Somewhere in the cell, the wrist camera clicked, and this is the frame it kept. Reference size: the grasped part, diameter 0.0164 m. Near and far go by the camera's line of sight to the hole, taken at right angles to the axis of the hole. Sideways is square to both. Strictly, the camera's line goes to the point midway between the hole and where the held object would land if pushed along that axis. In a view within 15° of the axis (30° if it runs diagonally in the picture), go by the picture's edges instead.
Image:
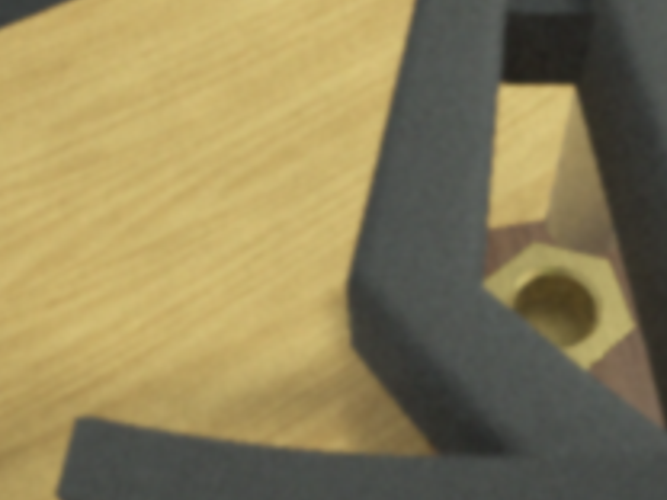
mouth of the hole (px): [555, 306]
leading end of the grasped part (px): [586, 220]
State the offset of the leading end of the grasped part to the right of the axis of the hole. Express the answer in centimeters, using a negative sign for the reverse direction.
0.07
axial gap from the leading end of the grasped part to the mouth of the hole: 3.63 cm
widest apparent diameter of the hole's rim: 85 px
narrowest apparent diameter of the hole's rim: 72 px
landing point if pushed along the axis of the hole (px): [559, 304]
